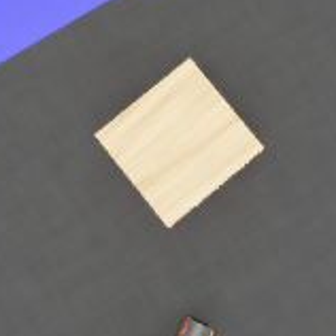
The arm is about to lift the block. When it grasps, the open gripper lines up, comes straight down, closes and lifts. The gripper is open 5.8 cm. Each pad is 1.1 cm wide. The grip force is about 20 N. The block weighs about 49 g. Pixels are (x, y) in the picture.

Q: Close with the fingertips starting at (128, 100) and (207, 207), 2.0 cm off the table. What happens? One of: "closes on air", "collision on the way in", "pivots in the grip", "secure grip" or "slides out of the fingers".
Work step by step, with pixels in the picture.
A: Way in: clear.
The fingers overlap it by 1.1 cm from their tips.
Width at the pads: 4.9 cm
Once gripped, the pads press on it head-on.
Weight: about 49 g
Center of mass: (180, 144), 0.7 cm horizontally from the middle of where it's gripped
The pads can hold that.
Answer: secure grip
